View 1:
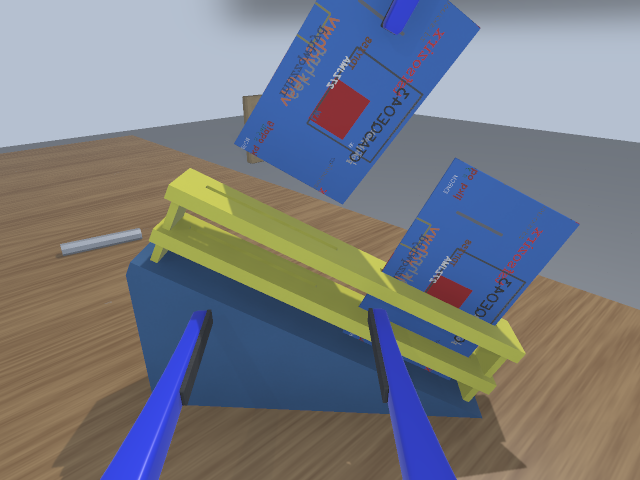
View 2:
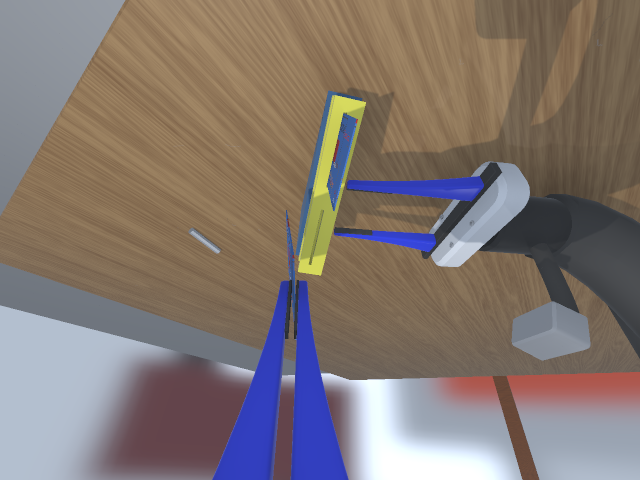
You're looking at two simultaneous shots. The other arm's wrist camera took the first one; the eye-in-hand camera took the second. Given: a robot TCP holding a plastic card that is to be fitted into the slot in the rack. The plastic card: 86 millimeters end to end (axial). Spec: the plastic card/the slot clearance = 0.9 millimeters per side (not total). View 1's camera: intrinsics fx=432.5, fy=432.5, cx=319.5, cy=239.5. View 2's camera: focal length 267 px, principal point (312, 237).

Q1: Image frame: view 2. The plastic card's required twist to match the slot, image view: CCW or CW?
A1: CW

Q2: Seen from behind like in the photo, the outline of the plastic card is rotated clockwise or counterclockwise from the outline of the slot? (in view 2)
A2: counterclockwise

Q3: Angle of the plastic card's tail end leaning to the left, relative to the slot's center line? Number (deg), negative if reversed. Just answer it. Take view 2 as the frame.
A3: -6

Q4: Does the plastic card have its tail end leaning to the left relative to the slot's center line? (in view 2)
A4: no

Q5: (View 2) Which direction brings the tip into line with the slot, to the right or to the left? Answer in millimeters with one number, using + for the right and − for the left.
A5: 24.2

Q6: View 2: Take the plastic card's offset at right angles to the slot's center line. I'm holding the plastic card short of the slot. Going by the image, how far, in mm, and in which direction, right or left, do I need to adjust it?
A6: 24.2 mm, right

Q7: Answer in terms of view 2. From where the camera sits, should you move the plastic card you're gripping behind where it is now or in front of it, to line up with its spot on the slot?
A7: Behind

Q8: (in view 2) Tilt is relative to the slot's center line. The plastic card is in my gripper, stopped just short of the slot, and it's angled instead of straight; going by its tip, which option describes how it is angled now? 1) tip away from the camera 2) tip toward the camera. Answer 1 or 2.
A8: 1

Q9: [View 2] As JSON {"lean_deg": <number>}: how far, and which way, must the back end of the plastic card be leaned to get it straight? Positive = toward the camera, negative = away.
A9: {"lean_deg": -7}

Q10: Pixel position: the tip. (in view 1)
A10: (291, 175)

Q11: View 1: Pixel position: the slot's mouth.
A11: (273, 218)

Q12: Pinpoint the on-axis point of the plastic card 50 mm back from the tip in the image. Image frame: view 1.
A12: (360, 73)

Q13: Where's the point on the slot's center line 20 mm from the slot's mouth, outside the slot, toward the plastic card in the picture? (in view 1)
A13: (295, 173)

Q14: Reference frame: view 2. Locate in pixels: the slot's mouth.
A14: (315, 238)

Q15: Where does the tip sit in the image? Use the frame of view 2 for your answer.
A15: (287, 241)

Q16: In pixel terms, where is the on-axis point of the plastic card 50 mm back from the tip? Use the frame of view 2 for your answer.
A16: (291, 269)

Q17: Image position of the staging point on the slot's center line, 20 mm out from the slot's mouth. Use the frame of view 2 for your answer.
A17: (316, 250)

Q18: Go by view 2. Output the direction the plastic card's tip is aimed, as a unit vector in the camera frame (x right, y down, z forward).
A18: [-0.13, -0.36, 0.92]

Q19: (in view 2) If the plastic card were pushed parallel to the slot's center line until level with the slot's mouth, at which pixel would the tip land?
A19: (288, 235)

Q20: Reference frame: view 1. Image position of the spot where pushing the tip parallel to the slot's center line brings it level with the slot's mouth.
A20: (280, 197)
